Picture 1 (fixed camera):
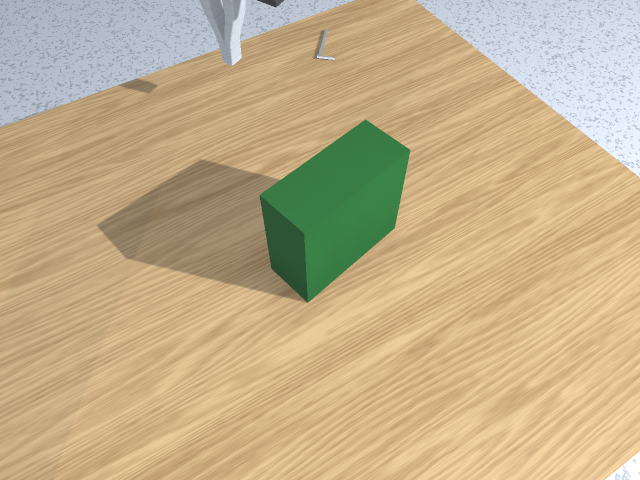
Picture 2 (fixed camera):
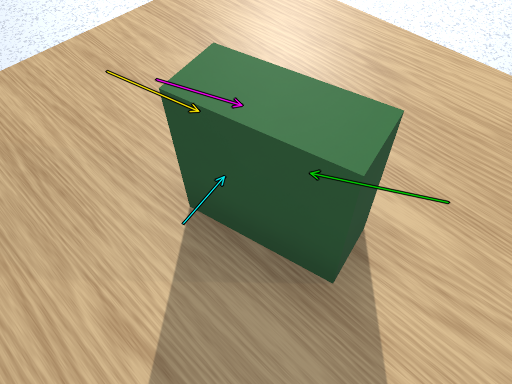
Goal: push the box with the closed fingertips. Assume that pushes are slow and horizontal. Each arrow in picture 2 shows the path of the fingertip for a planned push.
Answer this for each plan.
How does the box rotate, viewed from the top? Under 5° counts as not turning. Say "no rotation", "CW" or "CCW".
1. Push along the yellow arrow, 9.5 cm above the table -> CCW
